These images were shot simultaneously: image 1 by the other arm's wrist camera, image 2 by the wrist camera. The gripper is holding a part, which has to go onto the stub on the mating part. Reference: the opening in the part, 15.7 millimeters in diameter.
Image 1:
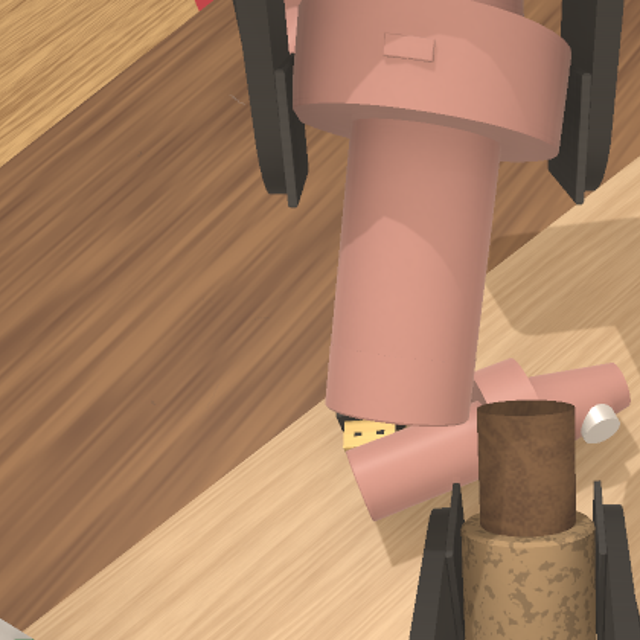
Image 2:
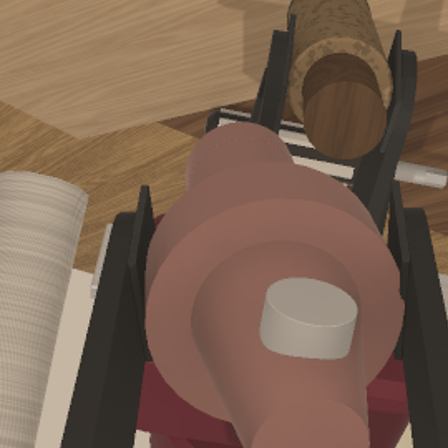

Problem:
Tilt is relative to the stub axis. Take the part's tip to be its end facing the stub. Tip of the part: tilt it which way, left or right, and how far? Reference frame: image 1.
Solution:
9° to the right

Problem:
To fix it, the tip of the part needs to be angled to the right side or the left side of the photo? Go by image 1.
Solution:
It needs to be angled to the right side.

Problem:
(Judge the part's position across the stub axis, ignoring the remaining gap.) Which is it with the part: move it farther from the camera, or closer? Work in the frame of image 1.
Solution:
Move it farther from the camera, 10.1 mm.

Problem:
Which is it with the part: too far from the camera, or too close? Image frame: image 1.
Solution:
Too close to the camera, 10.1 mm.

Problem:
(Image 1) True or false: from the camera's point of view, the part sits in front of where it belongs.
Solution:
True

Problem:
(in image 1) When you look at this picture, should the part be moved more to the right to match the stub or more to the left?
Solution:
right
